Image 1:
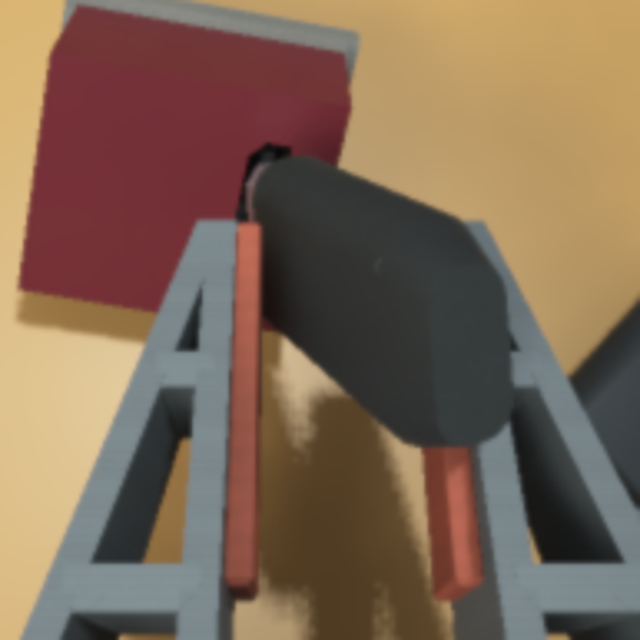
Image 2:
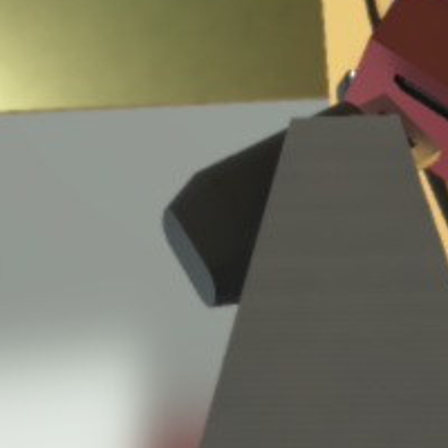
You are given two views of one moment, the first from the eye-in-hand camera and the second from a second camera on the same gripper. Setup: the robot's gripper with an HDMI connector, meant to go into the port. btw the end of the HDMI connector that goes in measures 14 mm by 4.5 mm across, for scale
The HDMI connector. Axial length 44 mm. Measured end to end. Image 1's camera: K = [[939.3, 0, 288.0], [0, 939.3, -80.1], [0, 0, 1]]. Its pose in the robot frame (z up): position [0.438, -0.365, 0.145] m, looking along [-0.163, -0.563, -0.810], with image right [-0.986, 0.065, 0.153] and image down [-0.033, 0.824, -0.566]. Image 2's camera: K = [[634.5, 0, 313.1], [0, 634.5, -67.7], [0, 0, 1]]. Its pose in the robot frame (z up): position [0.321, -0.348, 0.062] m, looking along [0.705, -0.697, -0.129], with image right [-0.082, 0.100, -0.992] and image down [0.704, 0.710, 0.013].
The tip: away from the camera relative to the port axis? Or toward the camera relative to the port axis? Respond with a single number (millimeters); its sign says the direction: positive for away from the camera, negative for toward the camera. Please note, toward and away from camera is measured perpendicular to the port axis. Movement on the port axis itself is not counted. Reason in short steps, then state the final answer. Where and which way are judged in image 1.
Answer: Image 1: tip at (265, 221), port at (260, 194)
Image 2: tip at (409, 128), port at (428, 101)
Let g be the gap along the axis, d the offset away from image 1's camera, and s the offset to the right in image 1
s ≈ 0.7 mm
In image 1 it looks 3.2 mm out along the axis: 0.54 g + 0.84 d = 3.2
In image 2 it looks 5.7 mm out along the axis: 0.91 g - 0.04 d - 0.42 s = 5.7
Solving: g = 6.6 mm, d = -0.4 mm
So: -0.4

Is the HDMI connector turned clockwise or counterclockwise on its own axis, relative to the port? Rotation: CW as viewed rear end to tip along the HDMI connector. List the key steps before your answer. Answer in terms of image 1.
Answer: Across its tip, its midline runs from (261, 163) to (269, 280)
Matched to the port, that would run from (272, 163) to (258, 281)
So it's rolled about 11° counterclockwise
So: Counterclockwise

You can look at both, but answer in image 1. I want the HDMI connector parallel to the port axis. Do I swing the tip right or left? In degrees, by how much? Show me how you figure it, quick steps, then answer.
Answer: Tip at (265, 221)
30 mm back along its center line: (386, 299)
If it were straight, that would be at (257, 418)
The difference has a component of 123.8 px right
At about 11.01 px/mm, that's 123.8 / 11.01 = 11.2 mm
Its rear end leans asin(11.2 / 30) = 22° that way, so its tip points left
So: Right, 22°

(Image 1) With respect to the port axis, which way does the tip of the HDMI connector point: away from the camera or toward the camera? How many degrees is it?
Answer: Away, 21°

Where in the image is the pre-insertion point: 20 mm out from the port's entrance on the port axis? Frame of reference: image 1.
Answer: (255, 299)

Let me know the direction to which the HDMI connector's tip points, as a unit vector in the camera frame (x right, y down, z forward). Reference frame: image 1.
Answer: [-0.39, 0.06, 0.92]

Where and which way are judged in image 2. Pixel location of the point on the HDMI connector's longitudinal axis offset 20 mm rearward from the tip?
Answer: (323, 178)

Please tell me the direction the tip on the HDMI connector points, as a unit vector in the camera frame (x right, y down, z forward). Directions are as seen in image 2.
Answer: [0.76, -0.20, 0.62]

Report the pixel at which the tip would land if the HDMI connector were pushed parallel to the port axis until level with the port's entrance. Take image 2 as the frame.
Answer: (426, 98)

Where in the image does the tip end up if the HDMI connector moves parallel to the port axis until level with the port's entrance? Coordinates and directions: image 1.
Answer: (266, 191)

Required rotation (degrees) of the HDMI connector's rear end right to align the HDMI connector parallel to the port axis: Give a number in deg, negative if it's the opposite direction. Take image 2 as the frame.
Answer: 22

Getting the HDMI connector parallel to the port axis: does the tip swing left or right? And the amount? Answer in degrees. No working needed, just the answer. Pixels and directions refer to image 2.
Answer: Left, 22°

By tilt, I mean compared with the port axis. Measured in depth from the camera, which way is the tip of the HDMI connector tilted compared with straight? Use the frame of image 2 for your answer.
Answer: Away from the camera

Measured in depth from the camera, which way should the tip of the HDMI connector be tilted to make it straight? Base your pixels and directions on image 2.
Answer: Toward the camera
